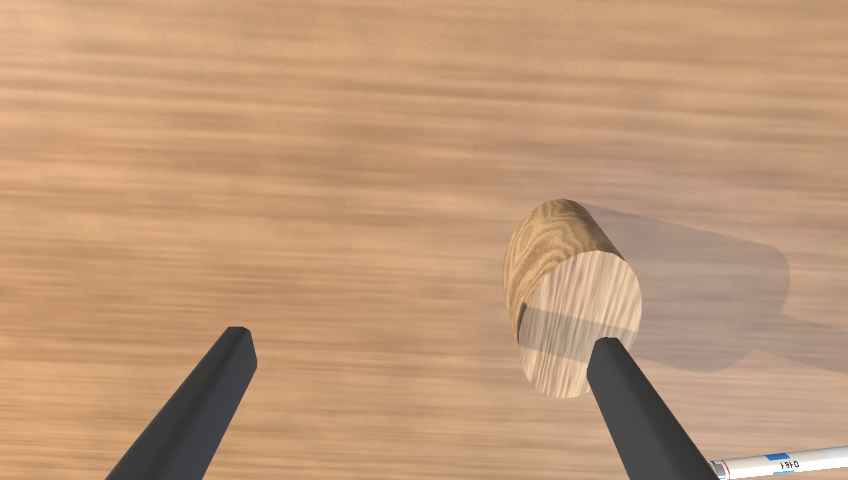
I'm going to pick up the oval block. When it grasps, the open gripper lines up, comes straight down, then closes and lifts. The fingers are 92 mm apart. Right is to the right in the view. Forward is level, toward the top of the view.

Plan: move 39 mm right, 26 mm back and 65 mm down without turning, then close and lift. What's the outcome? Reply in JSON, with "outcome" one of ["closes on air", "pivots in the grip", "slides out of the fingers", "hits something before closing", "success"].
{"outcome": "success"}

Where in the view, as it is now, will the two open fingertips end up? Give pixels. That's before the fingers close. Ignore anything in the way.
(408, 288) and (618, 294)

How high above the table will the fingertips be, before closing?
17 mm

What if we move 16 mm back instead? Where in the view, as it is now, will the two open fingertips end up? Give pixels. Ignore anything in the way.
(265, 388) and (579, 397)

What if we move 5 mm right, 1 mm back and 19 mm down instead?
(294, 306) and (587, 315)

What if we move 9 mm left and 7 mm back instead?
(225, 364) and (552, 374)

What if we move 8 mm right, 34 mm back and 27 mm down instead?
(321, 362) and (570, 370)
